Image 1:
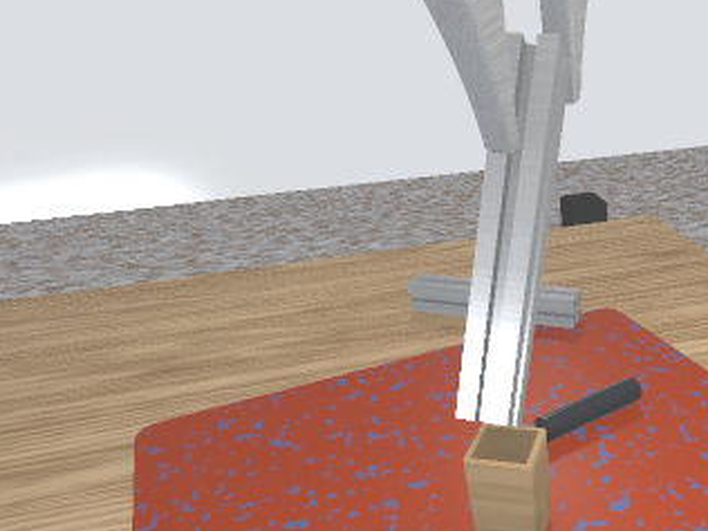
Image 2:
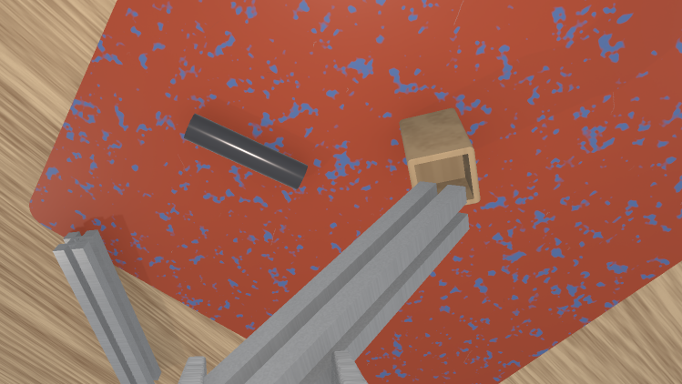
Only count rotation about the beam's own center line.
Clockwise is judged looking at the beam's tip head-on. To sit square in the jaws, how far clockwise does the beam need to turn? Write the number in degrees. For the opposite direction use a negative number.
-22
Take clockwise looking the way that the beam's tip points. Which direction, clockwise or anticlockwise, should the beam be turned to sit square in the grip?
clockwise
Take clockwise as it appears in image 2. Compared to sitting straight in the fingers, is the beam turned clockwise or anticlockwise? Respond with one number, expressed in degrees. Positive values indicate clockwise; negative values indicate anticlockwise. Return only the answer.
-22
